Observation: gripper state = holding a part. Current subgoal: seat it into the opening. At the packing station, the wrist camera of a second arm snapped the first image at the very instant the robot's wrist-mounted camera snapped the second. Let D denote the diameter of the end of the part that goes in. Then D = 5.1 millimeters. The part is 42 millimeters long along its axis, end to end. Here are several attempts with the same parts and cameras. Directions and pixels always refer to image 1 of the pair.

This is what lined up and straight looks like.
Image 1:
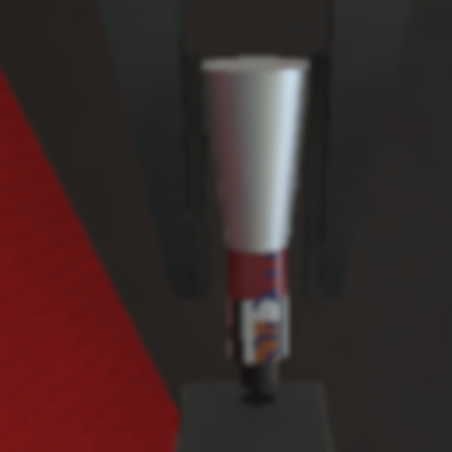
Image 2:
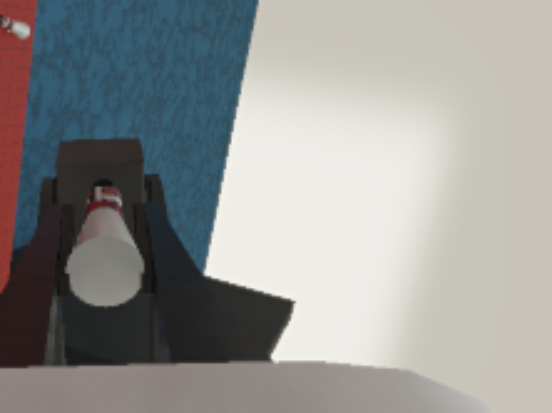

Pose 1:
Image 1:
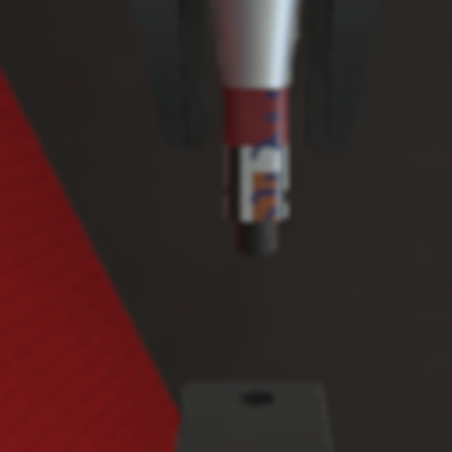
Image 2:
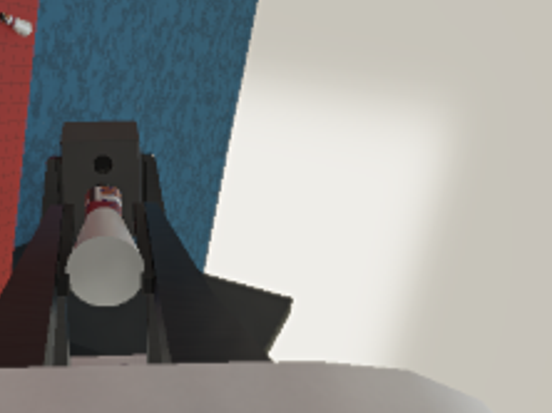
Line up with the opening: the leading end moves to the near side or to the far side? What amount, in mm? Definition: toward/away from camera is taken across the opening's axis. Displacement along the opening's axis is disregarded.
0.0 mm
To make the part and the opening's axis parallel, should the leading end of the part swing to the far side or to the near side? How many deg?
0 degrees
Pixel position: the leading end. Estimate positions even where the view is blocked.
[255, 250]
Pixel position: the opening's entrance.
[257, 398]
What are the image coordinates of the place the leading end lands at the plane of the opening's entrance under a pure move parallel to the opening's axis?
[256, 398]

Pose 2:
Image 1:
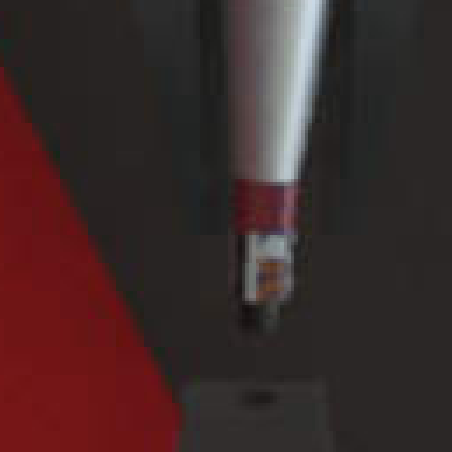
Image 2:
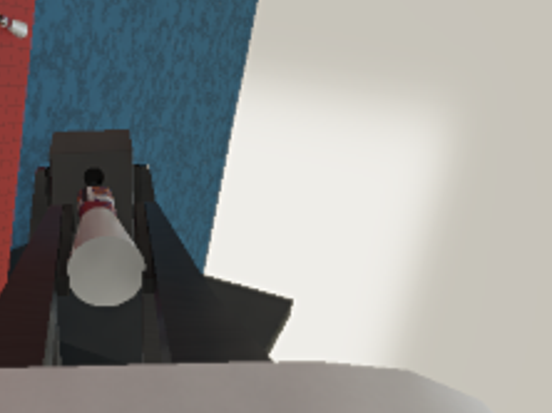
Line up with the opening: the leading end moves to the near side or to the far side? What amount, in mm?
far side, 0.1 mm
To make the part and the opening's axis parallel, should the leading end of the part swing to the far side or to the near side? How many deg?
0 degrees
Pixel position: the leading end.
[256, 326]
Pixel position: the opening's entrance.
[257, 398]
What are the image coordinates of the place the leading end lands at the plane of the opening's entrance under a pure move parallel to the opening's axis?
[257, 398]

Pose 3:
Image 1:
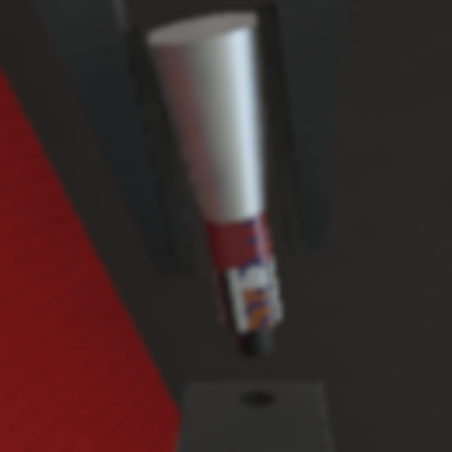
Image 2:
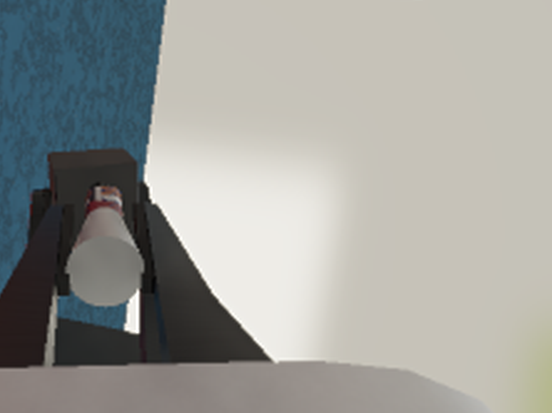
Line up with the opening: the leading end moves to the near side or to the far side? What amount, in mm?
near side, 1.6 mm
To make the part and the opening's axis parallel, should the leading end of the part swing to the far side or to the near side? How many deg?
near side, 5 degrees
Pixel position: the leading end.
[256, 349]
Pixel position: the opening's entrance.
[257, 398]
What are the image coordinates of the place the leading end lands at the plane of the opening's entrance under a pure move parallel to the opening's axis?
[256, 393]
